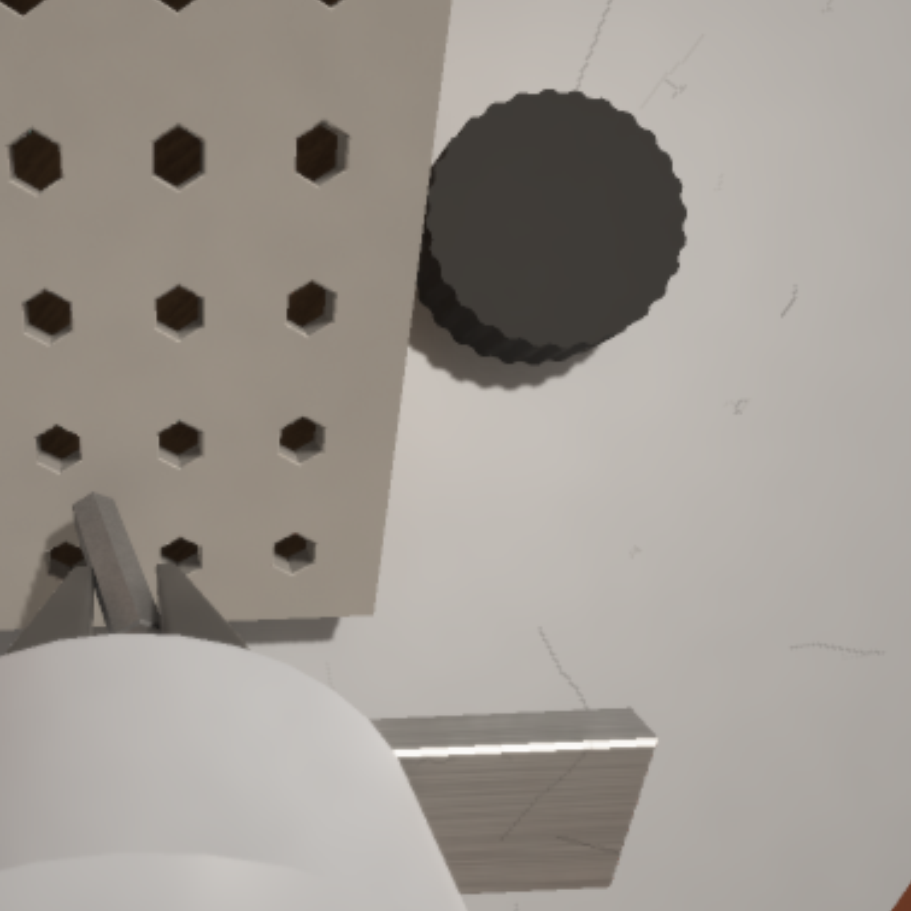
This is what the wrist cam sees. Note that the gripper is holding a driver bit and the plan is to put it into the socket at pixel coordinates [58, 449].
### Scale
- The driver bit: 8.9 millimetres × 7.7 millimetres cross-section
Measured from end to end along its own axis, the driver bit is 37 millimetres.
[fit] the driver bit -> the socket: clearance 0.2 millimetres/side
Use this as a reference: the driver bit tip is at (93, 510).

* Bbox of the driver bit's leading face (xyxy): [75, 493, 110, 526]
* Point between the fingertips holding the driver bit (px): (125, 576)
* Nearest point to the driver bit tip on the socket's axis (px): (56, 461)
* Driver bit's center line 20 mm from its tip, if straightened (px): (90, 562)
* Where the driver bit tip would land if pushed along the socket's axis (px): (93, 497)
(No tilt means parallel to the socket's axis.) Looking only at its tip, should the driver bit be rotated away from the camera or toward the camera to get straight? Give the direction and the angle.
Away from the camera, 8°
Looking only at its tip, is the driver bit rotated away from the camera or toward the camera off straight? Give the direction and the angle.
Toward the camera, 8°
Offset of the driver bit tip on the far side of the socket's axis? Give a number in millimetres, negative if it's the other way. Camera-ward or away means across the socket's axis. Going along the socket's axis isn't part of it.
8.9
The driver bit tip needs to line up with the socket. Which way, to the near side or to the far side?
Near side
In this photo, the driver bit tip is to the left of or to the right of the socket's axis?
Right
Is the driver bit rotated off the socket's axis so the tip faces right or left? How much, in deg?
Left, 14°
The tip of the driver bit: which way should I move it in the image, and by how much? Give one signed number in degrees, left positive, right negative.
-14°
